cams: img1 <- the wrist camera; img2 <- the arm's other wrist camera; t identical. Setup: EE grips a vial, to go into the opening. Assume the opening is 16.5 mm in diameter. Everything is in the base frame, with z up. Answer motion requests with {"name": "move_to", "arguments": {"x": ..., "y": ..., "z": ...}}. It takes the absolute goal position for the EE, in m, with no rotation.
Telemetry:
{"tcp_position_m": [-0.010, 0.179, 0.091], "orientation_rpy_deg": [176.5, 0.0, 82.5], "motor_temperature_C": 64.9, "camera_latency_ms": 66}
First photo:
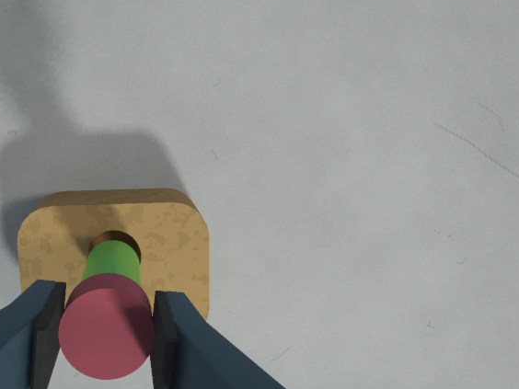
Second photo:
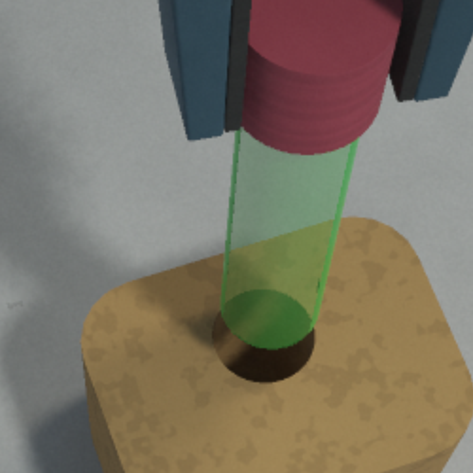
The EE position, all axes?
[-0.010, 0.179, 0.091]

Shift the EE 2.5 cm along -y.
{"name": "move_to", "arguments": {"x": -0.010, "y": 0.154, "z": 0.091}}

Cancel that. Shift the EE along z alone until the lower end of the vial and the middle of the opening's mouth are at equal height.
{"name": "move_to", "arguments": {"x": -0.010, "y": 0.179, "z": 0.082}}
